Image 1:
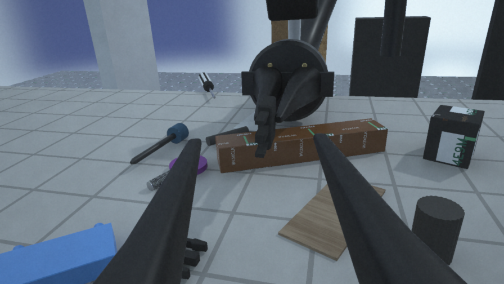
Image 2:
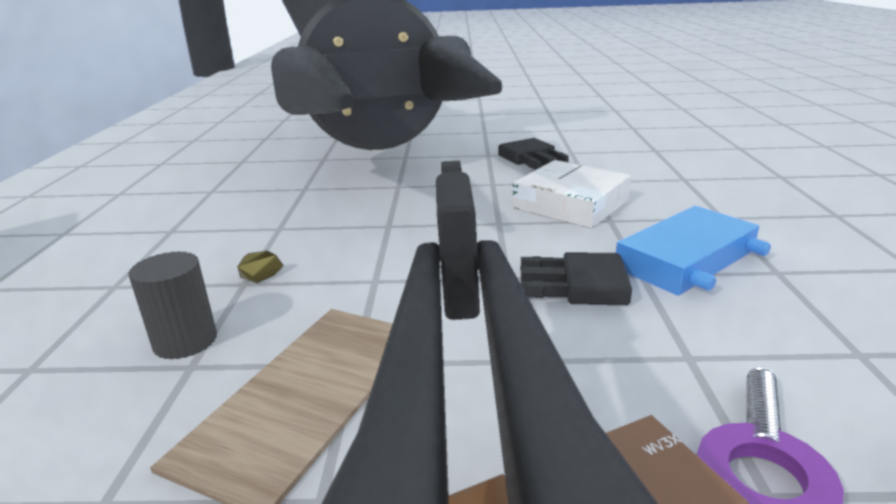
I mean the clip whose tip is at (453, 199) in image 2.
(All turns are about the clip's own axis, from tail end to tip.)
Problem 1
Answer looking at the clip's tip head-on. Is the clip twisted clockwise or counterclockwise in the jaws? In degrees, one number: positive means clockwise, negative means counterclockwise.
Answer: 2

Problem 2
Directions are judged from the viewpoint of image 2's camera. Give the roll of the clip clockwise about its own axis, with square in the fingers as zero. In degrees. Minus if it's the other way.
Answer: -2

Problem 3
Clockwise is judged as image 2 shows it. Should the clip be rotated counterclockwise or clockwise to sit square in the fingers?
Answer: clockwise

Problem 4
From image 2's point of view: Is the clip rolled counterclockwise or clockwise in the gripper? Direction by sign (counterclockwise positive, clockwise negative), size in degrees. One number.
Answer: 2
